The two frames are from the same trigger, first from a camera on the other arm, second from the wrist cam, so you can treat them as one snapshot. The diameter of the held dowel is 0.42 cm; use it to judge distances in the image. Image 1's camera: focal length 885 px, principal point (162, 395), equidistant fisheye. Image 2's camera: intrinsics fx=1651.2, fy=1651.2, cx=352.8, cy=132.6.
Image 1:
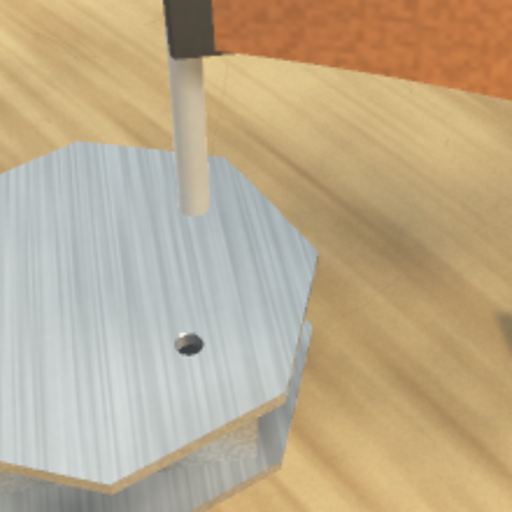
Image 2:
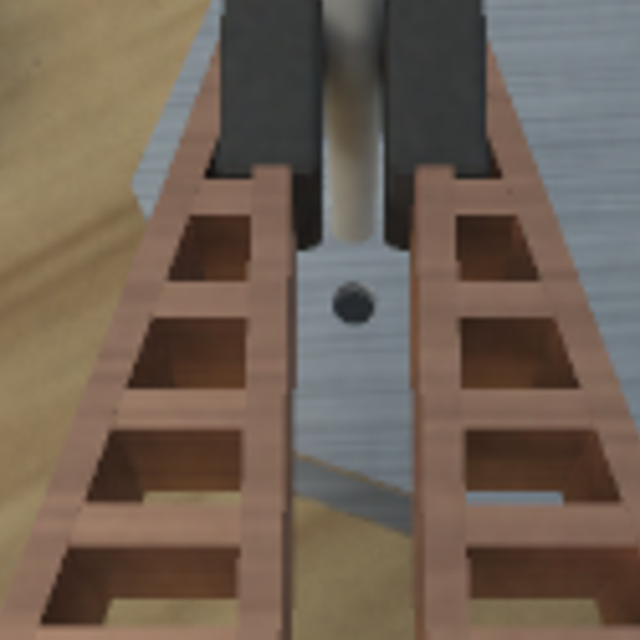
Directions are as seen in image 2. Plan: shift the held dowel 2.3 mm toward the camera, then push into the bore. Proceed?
No. That move goes the wrong way. Move the held dowel 2.3 mm away from the camera. Then push it straight in.

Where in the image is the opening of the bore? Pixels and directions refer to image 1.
(189, 343)

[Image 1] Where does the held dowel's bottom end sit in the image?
(194, 205)

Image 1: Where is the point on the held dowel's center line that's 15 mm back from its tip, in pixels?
(188, 118)

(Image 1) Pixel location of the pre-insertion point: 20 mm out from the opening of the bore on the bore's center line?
(181, 258)

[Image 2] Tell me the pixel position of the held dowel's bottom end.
(353, 222)

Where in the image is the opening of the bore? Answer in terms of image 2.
(354, 303)

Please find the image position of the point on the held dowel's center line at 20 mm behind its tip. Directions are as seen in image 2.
(353, 133)

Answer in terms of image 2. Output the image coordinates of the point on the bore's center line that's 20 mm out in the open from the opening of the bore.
(354, 237)

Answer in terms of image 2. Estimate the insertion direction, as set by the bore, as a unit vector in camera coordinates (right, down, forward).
[0.00, 0.41, 0.91]

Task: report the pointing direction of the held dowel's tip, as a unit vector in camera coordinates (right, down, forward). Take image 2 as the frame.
[0.00, 0.40, 0.92]

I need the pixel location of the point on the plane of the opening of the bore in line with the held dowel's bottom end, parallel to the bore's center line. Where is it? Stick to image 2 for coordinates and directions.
(353, 324)

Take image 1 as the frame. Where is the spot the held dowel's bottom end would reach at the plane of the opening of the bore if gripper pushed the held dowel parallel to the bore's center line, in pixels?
(203, 342)
